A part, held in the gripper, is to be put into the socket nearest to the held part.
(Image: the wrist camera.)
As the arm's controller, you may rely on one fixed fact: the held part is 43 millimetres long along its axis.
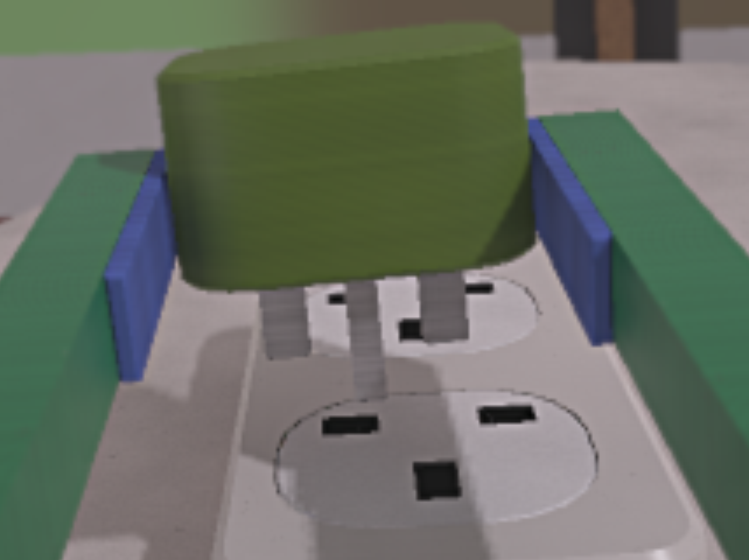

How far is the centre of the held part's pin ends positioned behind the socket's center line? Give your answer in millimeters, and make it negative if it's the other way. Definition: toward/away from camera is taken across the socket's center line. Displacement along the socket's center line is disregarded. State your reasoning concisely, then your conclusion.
Lower end at (369, 370), socket at (433, 451)
Gap along the axis ≈ 12.0 mm
Pushed straight in, it lands at (376, 452)
Its miss has a component of 2.4 px away from the viewer
Scale that way ≈ 3.57 px/mm
Offset = 2.4 / 3.57 = 0.7 mm
Answer: 0.7

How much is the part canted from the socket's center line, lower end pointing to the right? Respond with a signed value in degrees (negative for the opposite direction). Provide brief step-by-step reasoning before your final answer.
Lower end at (369, 370)
30 mm back along its center line: (346, 148)
If it were straight, that would be at (351, 151)
The difference has a component of 5.1 px to the left
At about 7.87 px/mm, that's 5.1 / 7.87 = 0.6 mm
Its back end leans asin(0.6 / 30) = 1° that way, so its lower end points to the right
Answer: 1

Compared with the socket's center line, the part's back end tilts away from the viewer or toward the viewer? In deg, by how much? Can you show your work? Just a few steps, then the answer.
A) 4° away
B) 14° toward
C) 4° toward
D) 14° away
If it were straight, the part would be seen about 66° from end-on
It's seen about 70° from end-on
Its back end leans 70 - 66 = 4° away from the viewer, so its lower end points toward the viewer
Answer: A
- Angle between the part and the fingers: 97°
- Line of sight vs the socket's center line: 62°
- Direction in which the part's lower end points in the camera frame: [0.10, 0.98, 0.18]
